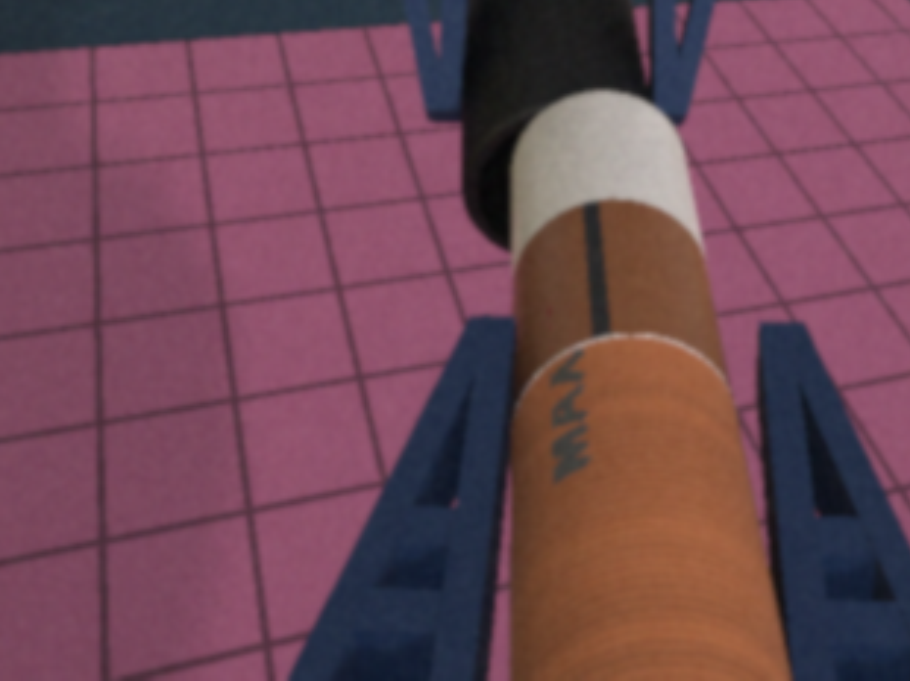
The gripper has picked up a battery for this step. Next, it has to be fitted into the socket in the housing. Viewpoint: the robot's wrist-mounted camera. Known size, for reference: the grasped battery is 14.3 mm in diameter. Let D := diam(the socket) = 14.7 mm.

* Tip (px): (598, 166)
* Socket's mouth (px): (563, 187)
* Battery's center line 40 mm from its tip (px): (643, 618)
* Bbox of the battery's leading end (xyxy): [512, 89, 683, 242]
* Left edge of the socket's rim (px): (477, 199)
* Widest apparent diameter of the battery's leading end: 172 px
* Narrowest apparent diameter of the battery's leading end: 153 px
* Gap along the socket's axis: 1 mm
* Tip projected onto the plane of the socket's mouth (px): (597, 156)
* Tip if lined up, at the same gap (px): (564, 197)
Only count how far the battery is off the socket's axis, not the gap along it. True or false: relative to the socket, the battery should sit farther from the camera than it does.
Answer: True
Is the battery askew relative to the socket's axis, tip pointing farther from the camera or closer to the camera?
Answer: Farther
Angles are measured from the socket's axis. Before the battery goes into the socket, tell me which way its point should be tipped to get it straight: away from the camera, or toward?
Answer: Toward
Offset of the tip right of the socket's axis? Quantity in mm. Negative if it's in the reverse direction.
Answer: +3
